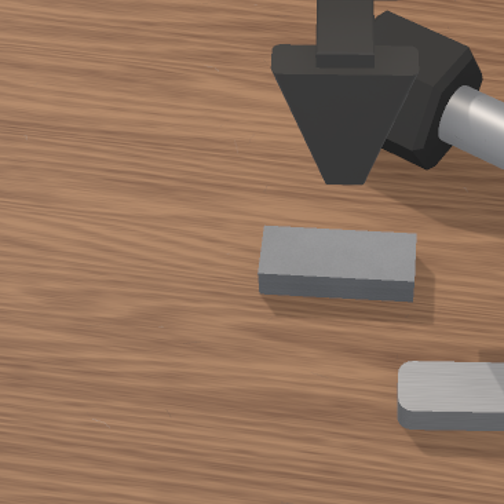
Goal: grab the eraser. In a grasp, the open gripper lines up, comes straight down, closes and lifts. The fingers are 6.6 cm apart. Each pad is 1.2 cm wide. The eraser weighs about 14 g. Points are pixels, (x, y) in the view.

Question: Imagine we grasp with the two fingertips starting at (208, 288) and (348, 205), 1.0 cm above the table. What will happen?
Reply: It slips out as the fingers close.
